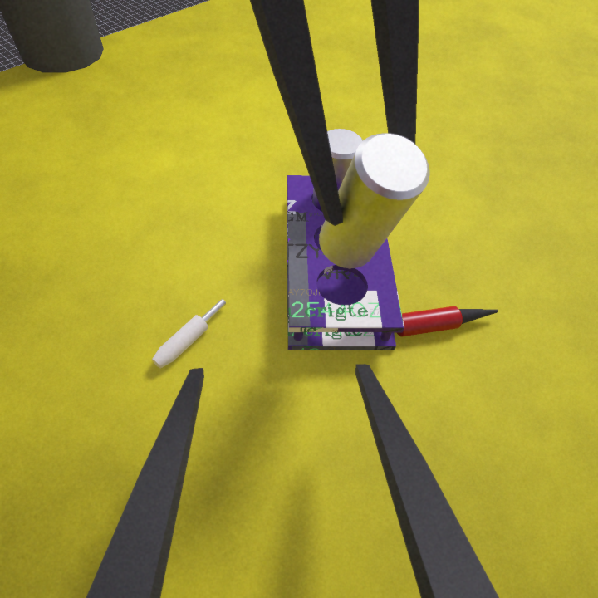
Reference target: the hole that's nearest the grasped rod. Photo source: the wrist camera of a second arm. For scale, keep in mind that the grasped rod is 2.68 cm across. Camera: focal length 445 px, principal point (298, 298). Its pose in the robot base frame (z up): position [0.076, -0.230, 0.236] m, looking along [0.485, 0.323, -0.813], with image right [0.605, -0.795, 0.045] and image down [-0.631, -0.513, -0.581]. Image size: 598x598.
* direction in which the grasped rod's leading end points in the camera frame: [-0.17, 0.34, 0.93]
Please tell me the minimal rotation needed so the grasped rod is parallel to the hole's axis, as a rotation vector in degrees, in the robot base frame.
[-15, 8, 0]
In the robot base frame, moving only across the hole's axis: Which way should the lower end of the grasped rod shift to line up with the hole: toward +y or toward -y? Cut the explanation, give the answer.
+y
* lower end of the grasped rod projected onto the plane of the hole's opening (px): (337, 292)
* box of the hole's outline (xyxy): [316, 264, 367, 305]
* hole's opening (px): (342, 284)
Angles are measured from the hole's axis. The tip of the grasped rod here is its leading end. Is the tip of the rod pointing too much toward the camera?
No
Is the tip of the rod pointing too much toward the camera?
No
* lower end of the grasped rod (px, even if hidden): (346, 243)
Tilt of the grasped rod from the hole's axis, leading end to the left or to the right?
left
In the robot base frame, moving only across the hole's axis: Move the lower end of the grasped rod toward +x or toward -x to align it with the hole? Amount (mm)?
+x, 6.4 mm
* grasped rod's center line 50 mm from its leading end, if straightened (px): (364, 152)
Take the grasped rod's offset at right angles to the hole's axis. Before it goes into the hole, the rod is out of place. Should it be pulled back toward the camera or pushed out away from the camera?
Pushed out
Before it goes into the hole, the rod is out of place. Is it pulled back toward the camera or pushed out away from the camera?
Pulled back
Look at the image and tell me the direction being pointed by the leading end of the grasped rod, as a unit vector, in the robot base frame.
[0.13, 0.26, -0.96]
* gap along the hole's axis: 38.2 mm
